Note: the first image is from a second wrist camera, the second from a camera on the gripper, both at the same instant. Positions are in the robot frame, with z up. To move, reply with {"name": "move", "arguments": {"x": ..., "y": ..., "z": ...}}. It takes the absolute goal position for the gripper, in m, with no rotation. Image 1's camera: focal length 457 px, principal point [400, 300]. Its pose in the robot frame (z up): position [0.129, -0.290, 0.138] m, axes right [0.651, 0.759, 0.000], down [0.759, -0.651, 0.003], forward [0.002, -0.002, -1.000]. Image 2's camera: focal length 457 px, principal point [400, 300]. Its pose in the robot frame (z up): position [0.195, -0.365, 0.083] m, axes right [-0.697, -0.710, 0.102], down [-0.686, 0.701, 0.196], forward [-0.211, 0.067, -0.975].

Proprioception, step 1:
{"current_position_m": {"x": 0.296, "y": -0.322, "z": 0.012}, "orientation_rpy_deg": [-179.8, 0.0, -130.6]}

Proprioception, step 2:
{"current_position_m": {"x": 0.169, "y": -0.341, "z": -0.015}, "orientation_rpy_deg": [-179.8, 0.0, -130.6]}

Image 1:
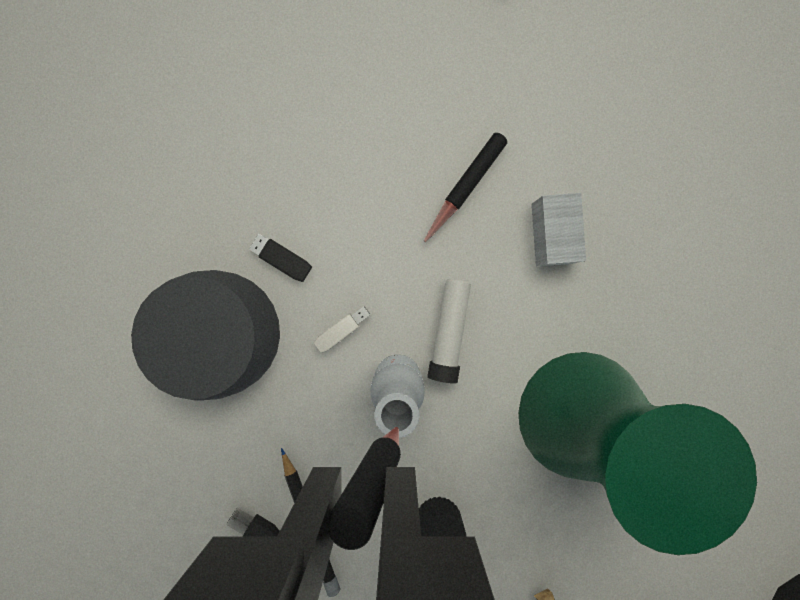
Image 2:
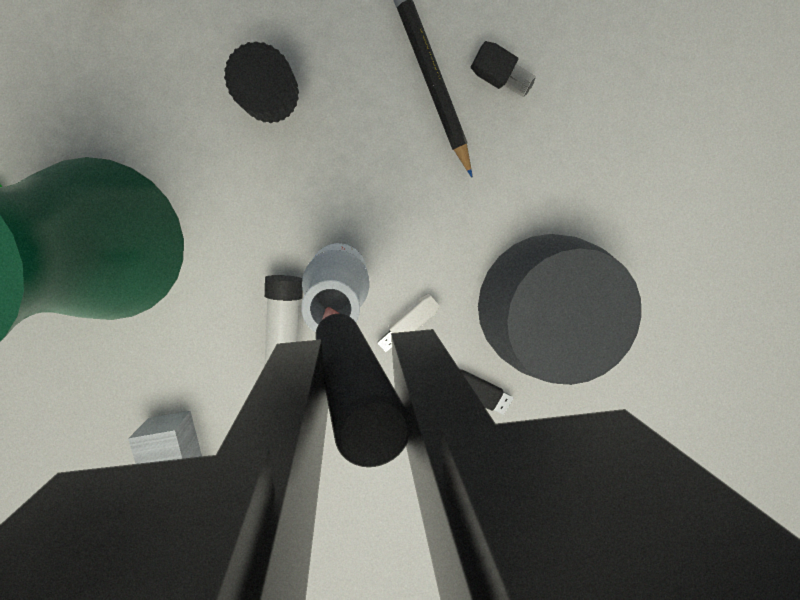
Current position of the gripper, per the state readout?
{"x": 0.169, "y": -0.341, "z": -0.015}

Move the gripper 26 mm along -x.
{"name": "move", "arguments": {"x": 0.143, "y": -0.341, "z": -0.015}}

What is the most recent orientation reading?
[-179.8, 0.0, -130.6]

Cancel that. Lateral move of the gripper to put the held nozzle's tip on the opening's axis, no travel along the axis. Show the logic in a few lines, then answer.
Now at {"x": 0.169, "y": -0.341, "z": -0.015}
Move by {"x": -0.002, "y": 0.002, "z": 0.000}
x: 0.169 - 0.002 = 0.167
y: -0.341 + 0.002 = -0.339
z: -0.015 + 0.000 = -0.015
Final answer: {"name": "move", "arguments": {"x": 0.167, "y": -0.339, "z": -0.015}}

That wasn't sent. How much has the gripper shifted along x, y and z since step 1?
{"x": -0.127, "y": -0.019, "z": -0.027}
